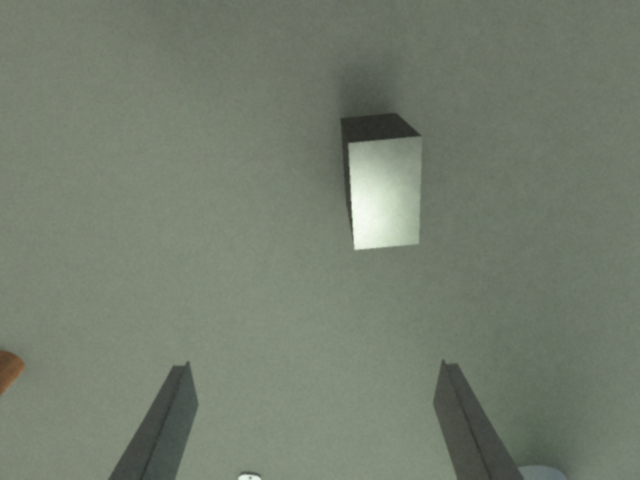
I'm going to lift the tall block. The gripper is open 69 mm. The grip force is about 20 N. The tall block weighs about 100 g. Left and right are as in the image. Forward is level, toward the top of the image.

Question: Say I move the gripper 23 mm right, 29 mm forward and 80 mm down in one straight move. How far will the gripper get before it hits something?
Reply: All the way

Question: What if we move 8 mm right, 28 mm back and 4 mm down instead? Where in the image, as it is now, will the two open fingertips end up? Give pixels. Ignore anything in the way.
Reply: (236, 433) and (445, 432)

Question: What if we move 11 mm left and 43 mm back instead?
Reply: (181, 474) and (386, 472)
